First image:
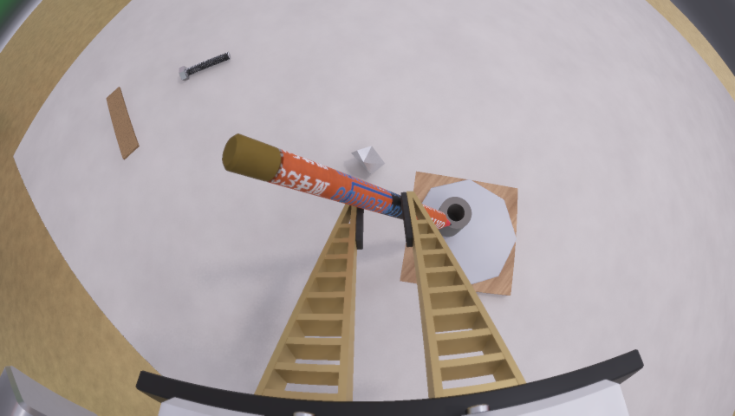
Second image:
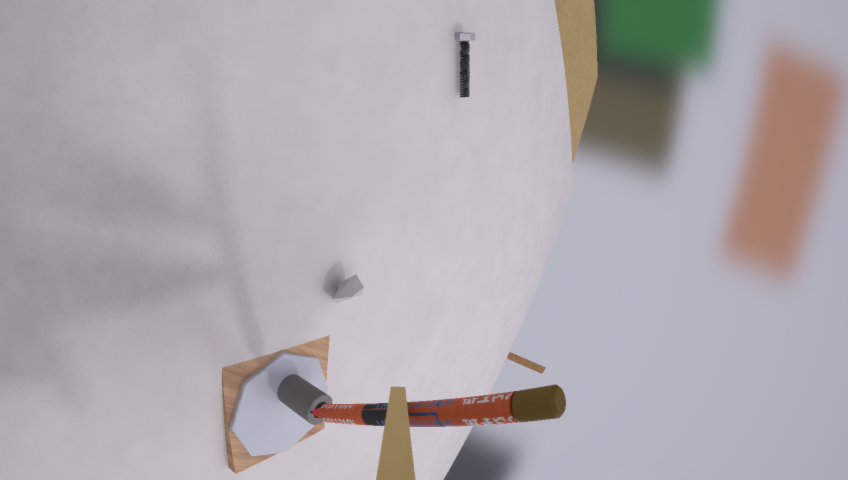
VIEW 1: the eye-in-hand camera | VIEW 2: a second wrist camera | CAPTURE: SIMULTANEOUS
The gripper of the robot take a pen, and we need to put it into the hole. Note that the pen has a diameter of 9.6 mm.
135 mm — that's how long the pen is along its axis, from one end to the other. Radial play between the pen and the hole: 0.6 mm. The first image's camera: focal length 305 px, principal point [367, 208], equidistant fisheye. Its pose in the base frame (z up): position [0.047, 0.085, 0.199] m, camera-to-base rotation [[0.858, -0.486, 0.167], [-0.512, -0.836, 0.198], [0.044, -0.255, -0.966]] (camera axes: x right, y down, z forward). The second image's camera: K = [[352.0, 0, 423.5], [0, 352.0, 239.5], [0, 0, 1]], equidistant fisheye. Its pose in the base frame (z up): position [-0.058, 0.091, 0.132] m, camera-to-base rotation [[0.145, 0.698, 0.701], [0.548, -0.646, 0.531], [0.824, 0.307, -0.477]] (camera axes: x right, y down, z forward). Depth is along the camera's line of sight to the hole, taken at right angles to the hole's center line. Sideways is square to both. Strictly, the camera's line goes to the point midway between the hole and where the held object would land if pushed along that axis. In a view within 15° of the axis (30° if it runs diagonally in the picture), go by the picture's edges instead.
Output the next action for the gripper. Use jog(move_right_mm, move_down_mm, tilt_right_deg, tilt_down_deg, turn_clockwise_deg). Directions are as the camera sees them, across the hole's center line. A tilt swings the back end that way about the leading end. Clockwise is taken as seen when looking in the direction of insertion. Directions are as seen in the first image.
jog(3.7, -7.3, 34, -3, 0)
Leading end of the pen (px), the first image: [450, 224]
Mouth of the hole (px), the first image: [456, 212]
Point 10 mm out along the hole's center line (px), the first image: [459, 207]
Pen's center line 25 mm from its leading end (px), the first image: [432, 218]
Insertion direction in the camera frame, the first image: [0.06, 0.27, 0.96]
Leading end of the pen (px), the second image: [310, 412]
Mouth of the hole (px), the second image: [320, 410]
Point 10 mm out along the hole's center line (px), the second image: [333, 418]
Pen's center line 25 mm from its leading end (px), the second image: [335, 413]
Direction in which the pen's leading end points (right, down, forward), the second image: [-0.72, 0.35, 0.60]
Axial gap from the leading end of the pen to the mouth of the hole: 0.4 mm
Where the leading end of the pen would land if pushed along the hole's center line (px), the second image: [310, 411]
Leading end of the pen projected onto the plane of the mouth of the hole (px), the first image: [450, 224]
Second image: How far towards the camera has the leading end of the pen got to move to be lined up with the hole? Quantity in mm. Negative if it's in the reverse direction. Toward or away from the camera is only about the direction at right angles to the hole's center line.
-7.1
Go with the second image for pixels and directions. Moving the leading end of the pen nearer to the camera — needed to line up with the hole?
No
